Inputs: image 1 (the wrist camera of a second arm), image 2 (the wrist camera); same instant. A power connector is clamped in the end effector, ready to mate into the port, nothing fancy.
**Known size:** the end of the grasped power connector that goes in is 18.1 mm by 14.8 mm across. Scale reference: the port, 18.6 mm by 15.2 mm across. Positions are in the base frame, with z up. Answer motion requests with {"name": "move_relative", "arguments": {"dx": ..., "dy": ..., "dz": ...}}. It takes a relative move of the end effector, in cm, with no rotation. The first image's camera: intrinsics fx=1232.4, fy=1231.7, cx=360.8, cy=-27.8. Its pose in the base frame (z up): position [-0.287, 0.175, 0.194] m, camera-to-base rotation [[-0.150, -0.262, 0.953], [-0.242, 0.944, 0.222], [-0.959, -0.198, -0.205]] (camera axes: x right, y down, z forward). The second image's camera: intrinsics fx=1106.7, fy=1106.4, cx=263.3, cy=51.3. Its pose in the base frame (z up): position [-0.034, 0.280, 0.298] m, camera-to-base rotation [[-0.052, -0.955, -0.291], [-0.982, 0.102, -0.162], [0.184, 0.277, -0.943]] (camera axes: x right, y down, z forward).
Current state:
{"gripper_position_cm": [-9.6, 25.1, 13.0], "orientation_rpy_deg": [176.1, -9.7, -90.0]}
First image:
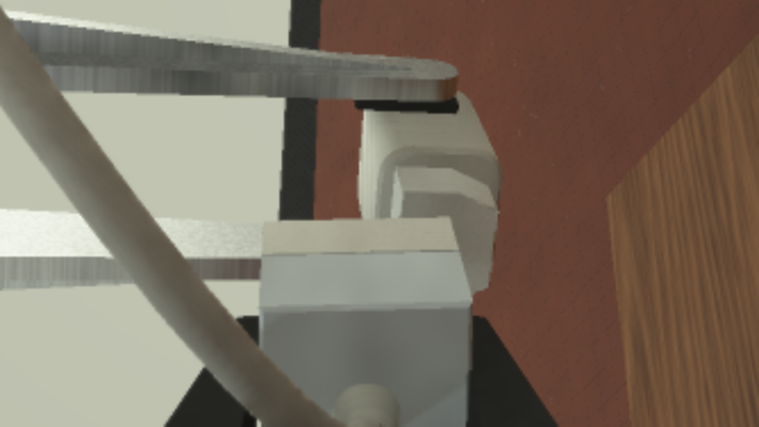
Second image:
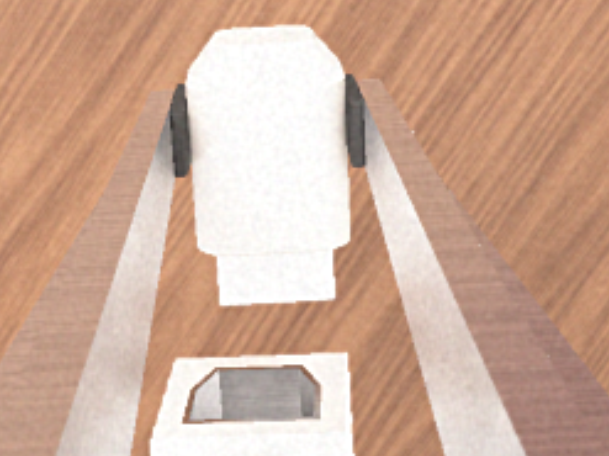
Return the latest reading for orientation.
[176.1, -9.7, -90.0]

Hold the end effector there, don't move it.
{"name": "move_relative", "arguments": {"dx": 0.0, "dy": 0.0, "dz": 0.0}}

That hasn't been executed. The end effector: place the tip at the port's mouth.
{"name": "move_relative", "arguments": {"dx": -1.1, "dy": 0.7, "dz": 1.4}}
